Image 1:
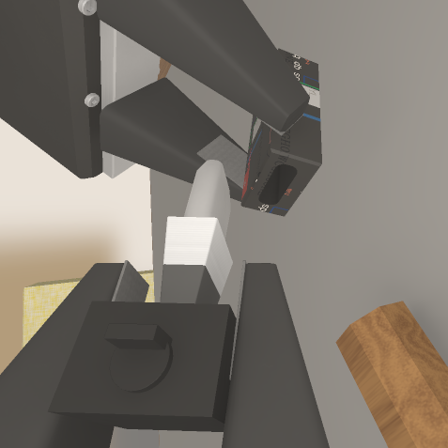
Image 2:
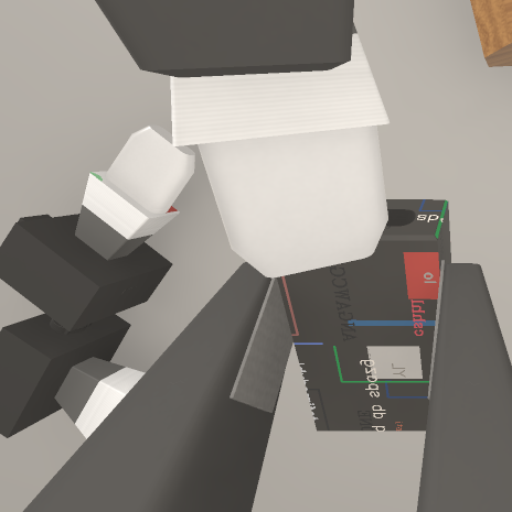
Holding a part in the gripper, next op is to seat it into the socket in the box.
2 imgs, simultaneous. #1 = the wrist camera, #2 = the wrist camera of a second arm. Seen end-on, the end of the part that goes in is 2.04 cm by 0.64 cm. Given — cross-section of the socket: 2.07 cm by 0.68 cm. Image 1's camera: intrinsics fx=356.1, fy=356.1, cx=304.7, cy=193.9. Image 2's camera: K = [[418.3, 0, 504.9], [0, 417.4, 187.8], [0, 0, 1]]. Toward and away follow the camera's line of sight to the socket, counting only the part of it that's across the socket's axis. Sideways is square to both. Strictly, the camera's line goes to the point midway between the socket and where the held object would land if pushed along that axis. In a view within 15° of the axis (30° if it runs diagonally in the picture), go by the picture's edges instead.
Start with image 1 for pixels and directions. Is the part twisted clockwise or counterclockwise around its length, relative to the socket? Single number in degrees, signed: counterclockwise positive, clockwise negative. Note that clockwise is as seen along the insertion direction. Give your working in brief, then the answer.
Across its leading end, its midline runs from (209, 177) to (226, 178)
Matched to the socket, that would run from (209, 175) to (226, 180)
So it's rolled about 24° counterclockwise
Answer: 24
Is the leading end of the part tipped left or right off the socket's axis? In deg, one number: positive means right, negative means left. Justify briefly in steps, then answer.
Leading end at (218, 177)
50 mm back along its center line: (174, 368)
If it were straight, that would be at (181, 369)
The difference has a component of 7.2 px left
At about 5.17 px/mm, that's 7.2 / 5.17 = 1.4 mm
Its tail end leans asin(1.4 / 50) = 2° that way, so its leading end points right
Answer: 2
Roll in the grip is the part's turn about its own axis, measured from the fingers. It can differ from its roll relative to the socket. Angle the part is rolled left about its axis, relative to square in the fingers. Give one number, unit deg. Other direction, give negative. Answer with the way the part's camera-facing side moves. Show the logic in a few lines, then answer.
Across its leading end, its midline runs from (209, 177) to (226, 178)
Square in the fingers, that would run from (209, 177) to (226, 178)
So it's rolled about 0°
Answer: 0
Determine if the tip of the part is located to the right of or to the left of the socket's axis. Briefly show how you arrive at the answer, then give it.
Leading end at (218, 177), socket at (276, 186)
Gap along the axis ≈ 2.6 mm
Pushed straight in, it lands at (219, 171)
Its miss has a component of 59.0 px left
Scale that way ≈ 3.4 px/mm
Offset = 59.0 / 3.4 = 17.4 mm
Answer: Left
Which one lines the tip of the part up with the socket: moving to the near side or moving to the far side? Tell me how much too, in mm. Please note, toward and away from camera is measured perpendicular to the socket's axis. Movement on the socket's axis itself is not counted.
3.6 mm to the far side
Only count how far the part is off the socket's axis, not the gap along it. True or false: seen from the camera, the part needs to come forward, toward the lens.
False
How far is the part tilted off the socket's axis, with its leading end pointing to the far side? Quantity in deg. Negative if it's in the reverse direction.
0
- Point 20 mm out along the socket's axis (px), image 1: (273, 243)
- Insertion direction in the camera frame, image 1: [0.00, -0.80, 0.60]
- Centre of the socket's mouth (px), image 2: (360, 217)
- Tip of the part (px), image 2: (321, 258)
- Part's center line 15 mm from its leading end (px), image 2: (300, 164)
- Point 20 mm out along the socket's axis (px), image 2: (344, 113)
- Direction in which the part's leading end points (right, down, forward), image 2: [-0.01, 0.90, 0.44]
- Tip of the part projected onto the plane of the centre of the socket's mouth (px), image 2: (324, 273)
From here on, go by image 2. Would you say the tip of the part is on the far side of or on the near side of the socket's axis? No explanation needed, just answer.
Near side
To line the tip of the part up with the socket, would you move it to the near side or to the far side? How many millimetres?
16.3 mm to the far side
